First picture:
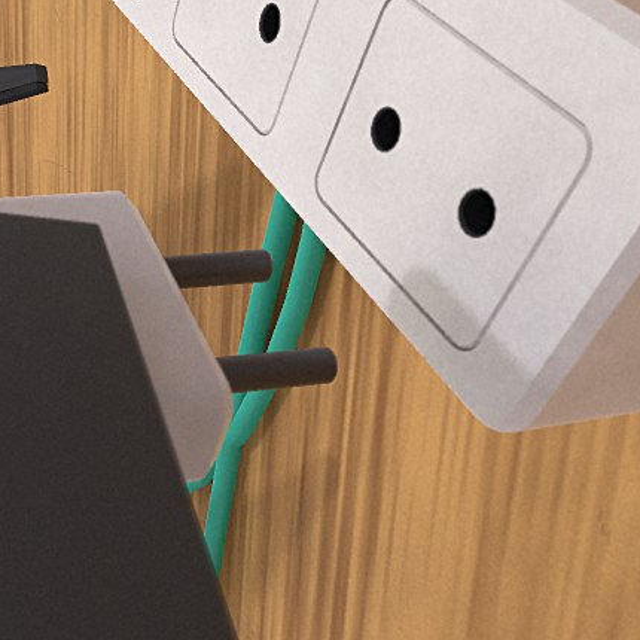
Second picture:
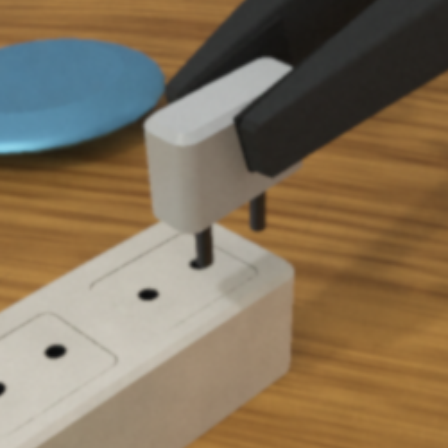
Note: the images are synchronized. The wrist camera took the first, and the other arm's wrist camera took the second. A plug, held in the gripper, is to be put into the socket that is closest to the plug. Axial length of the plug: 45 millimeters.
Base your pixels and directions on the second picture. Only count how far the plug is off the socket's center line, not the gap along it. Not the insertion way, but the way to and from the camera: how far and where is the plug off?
8 mm too close to the camera
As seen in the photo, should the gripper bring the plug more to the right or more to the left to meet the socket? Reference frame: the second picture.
It should bring it more to the left.
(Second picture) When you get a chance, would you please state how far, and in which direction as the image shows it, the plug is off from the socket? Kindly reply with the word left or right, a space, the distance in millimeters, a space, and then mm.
right 15 mm
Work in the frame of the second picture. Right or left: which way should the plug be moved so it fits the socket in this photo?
left
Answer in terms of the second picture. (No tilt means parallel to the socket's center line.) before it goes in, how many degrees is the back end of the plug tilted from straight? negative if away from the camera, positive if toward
+6°
